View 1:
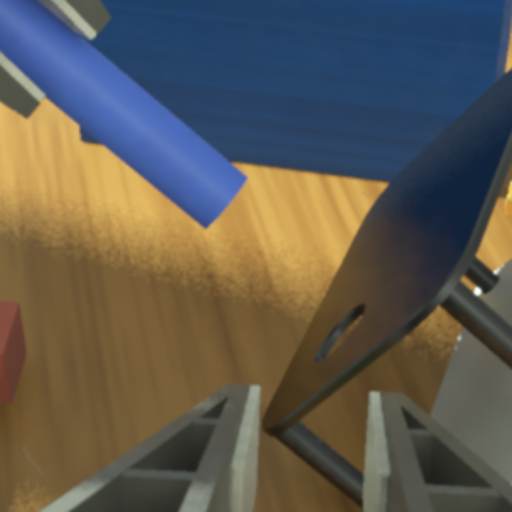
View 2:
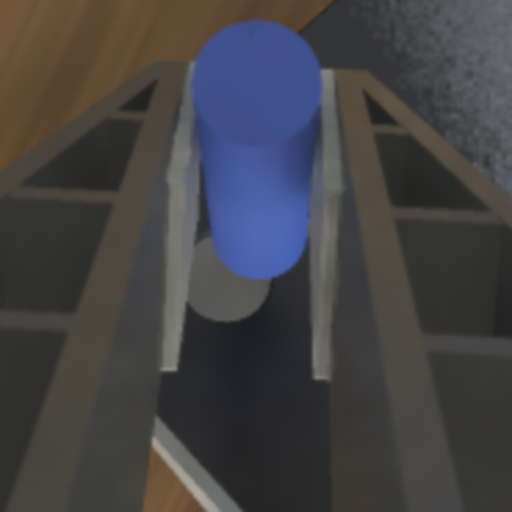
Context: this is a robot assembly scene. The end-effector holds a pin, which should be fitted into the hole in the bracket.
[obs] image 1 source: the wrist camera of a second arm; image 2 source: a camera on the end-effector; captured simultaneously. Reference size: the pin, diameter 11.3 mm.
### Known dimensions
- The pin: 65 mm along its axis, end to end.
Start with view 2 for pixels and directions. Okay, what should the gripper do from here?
Shift the pin 4.1 mm left. Then push it straight in.
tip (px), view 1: (226, 203)
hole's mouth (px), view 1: (340, 332)
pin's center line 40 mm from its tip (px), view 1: (35, 44)
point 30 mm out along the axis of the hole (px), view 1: (208, 219)
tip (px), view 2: (259, 232)
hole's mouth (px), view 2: (225, 275)
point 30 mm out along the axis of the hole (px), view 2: (224, 231)
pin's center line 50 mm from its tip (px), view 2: (257, 126)
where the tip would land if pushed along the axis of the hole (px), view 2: (256, 276)
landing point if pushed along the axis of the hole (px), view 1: (354, 314)
